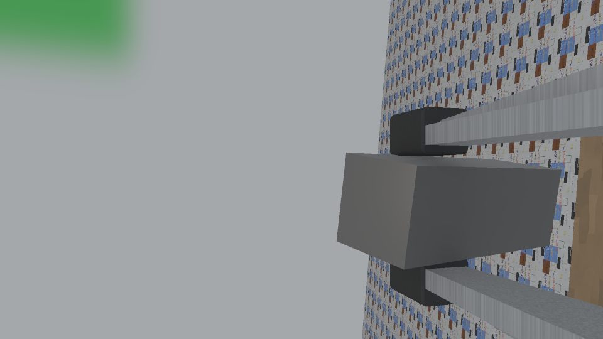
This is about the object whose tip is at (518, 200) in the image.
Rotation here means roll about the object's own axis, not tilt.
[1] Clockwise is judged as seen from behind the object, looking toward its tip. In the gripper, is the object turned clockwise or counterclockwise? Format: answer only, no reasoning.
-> Clockwise

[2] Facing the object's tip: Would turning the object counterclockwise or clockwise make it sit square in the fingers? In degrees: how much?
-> 9° clockwise

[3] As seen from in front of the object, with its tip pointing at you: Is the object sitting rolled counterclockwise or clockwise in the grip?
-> Counterclockwise

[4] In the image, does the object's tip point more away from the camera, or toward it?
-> Away
